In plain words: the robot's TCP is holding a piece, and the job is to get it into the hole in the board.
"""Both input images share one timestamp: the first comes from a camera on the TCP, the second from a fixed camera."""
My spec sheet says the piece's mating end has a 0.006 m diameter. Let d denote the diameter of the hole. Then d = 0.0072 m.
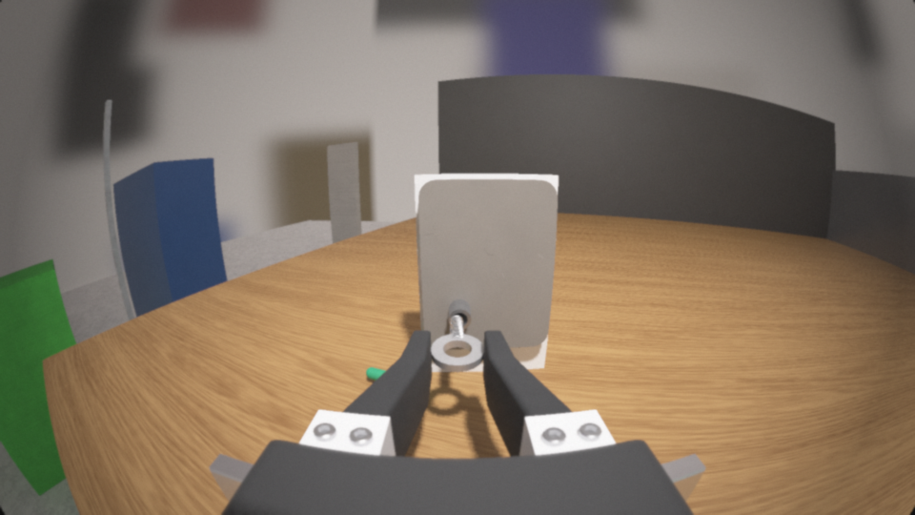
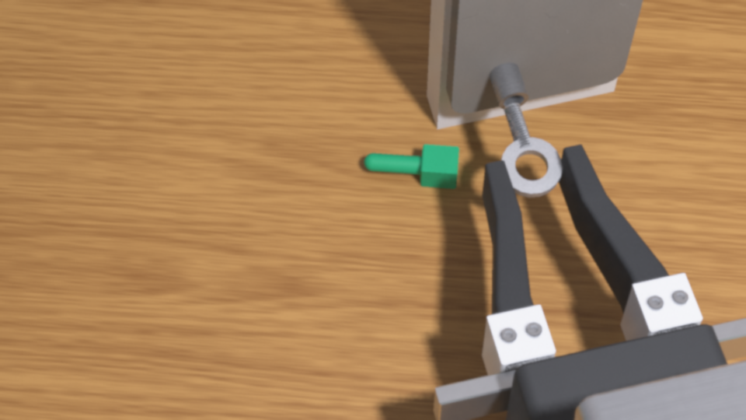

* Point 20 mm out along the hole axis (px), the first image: (460, 341)
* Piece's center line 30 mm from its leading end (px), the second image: (536, 185)
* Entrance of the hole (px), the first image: (459, 319)
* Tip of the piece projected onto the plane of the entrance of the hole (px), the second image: (509, 101)
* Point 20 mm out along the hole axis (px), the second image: (530, 150)
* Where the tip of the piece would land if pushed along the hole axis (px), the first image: (456, 318)
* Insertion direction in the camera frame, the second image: [-0.24, -0.86, 0.45]
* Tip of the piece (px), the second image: (511, 107)
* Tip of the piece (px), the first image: (456, 320)
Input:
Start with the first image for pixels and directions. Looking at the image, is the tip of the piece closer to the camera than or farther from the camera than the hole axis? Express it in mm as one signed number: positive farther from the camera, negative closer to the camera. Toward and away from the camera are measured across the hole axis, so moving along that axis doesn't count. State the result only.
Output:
-1
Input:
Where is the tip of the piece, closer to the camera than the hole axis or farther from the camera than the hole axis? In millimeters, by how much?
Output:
Closer, 1 mm
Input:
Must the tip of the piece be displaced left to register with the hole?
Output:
No
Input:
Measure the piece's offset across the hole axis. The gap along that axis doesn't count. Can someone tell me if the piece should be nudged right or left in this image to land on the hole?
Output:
It should be nudged right.
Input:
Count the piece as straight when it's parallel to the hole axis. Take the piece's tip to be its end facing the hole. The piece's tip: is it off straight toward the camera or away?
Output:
Toward, by 6°.
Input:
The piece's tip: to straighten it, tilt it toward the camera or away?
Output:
Away, by 6°.
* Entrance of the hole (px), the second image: (513, 101)
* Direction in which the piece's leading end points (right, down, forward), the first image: [-0.02, -0.35, 0.94]
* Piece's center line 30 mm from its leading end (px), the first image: (457, 363)
